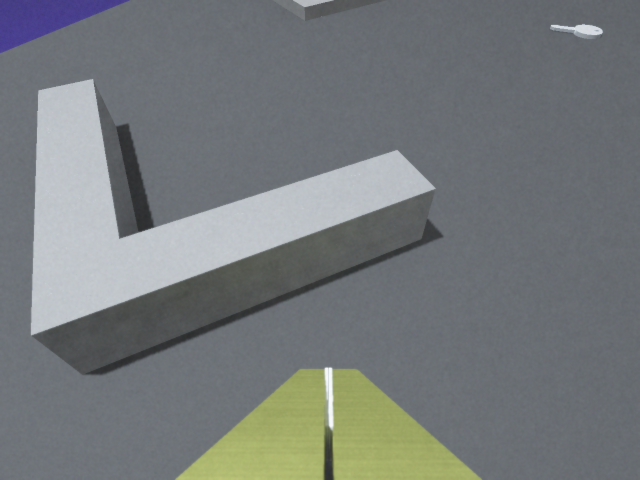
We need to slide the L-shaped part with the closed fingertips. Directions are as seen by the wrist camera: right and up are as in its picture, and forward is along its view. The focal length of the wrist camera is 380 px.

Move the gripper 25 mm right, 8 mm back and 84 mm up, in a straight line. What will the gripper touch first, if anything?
Nothing

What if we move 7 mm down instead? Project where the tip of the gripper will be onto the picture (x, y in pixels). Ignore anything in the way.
[328, 404]

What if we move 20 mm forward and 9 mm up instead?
[327, 337]
